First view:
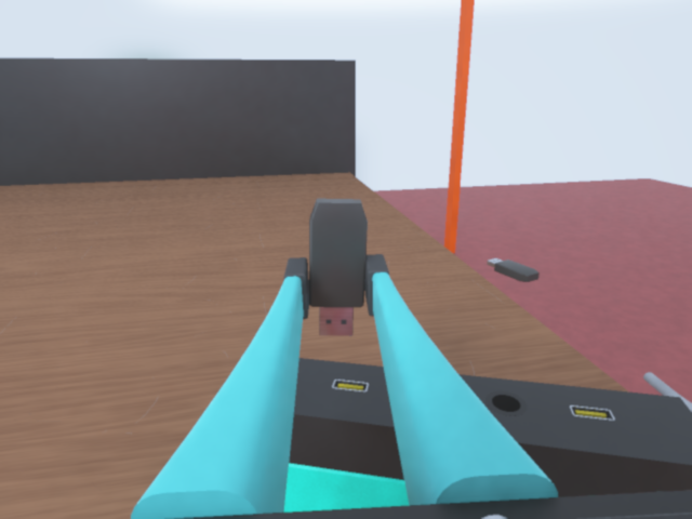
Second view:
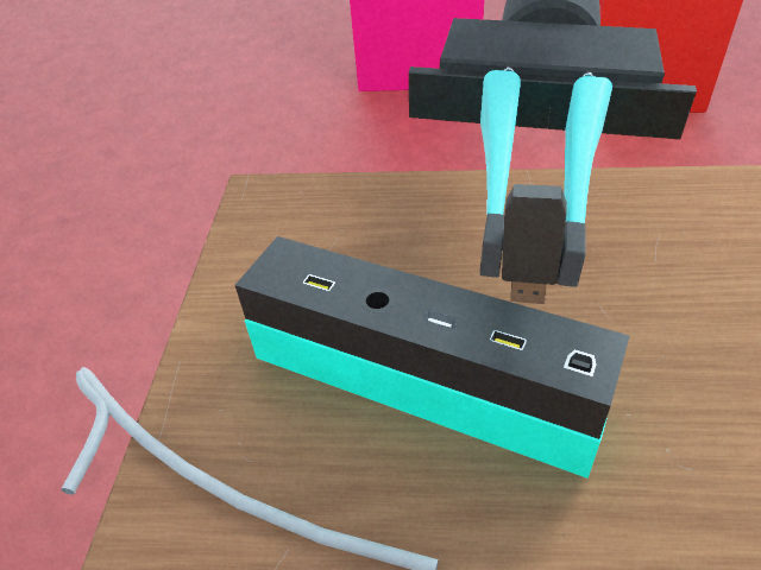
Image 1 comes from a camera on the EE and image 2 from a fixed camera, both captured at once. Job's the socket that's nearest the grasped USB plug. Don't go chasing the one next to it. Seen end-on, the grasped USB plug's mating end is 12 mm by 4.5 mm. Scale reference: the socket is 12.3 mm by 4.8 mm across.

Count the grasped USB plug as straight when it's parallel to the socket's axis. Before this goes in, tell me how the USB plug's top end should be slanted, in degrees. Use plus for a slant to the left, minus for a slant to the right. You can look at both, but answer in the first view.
+2°

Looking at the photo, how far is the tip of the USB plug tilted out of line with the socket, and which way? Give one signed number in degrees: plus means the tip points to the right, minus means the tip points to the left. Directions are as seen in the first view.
-2°

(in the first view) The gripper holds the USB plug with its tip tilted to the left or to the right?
The tip is tilted to the left.

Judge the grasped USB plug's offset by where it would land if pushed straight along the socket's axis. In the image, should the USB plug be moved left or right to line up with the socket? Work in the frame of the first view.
Right

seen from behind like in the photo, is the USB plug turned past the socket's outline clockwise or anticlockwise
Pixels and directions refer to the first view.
anticlockwise

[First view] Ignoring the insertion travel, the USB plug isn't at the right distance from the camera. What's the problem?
It's too close to the camera.

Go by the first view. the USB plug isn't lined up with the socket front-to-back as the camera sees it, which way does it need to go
back, away from the camera
